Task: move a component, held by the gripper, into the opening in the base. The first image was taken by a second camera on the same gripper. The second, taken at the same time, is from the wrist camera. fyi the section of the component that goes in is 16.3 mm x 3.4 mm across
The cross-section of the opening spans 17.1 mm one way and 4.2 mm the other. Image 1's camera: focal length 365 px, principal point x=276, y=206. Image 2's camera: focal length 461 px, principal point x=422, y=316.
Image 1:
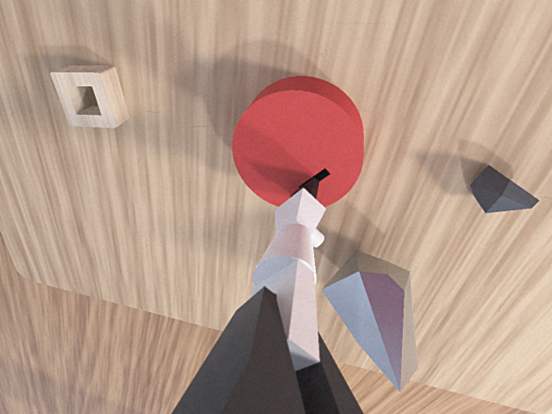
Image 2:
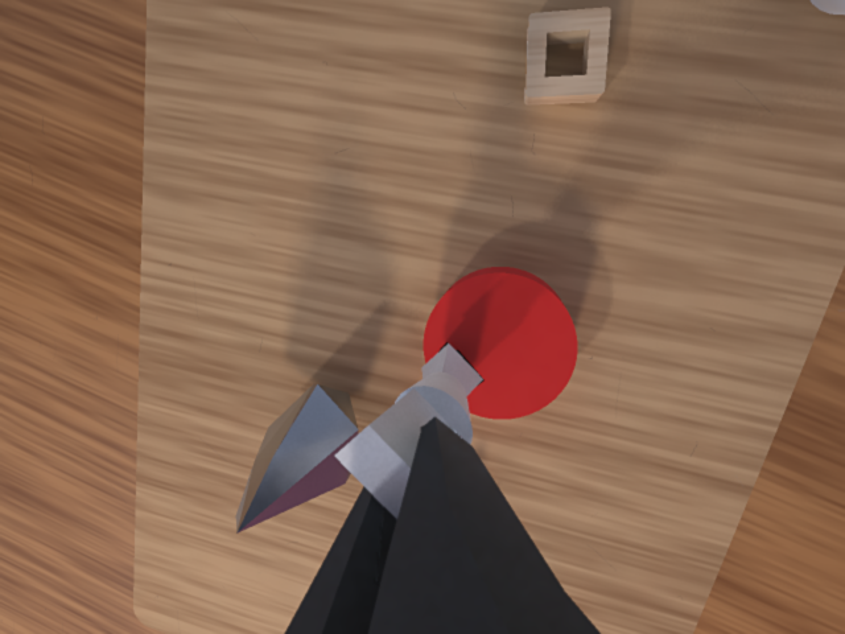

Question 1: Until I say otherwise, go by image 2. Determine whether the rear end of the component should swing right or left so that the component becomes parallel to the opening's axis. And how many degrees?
right, 0.6°
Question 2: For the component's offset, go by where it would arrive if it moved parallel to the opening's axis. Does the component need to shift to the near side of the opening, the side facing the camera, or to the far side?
far
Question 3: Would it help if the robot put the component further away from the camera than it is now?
Yes
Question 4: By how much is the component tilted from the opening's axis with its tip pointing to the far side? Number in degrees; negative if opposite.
-0.6
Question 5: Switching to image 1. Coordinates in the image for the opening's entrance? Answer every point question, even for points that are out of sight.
x=314, y=180
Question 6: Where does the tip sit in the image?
x=304, y=188
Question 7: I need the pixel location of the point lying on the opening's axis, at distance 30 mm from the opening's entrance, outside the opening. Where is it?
x=306, y=217
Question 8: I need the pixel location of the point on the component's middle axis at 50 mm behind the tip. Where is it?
x=288, y=259
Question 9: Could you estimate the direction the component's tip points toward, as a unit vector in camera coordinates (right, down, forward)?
[0.19, -0.58, 0.80]
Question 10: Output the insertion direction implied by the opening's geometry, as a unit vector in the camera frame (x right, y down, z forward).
[0.20, -0.56, 0.80]
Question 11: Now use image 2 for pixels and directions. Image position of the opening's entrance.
x=467, y=367
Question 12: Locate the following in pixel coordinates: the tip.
x=458, y=358
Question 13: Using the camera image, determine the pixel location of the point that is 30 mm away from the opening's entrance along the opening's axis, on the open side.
x=459, y=395
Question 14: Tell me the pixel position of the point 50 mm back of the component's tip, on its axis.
x=437, y=409
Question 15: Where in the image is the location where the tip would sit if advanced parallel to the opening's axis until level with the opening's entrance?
x=458, y=357
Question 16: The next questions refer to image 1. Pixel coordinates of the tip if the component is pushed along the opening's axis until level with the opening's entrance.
x=305, y=186
